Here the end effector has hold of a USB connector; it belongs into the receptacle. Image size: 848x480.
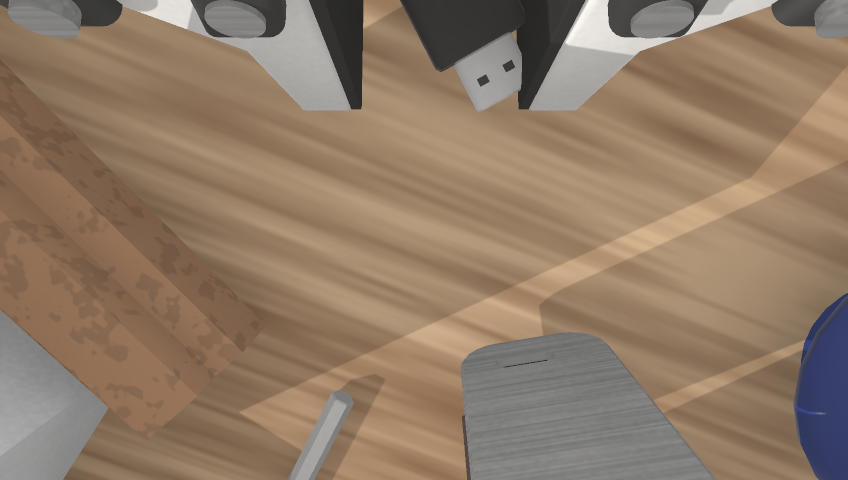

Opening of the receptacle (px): (525, 359)
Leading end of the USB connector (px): (506, 97)
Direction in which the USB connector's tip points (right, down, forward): [0.48, 0.85, 0.20]
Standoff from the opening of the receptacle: 37 mm
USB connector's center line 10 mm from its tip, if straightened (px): (494, 17)
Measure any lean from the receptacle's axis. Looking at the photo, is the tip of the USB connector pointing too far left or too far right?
It's pointing too far right.
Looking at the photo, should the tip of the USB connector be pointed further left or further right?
It should be pointed further left.
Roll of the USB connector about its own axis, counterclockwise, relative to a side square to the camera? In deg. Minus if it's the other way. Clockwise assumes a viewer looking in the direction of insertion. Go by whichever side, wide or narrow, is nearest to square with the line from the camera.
+9.4
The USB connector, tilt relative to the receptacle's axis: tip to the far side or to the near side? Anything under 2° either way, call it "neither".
Far side
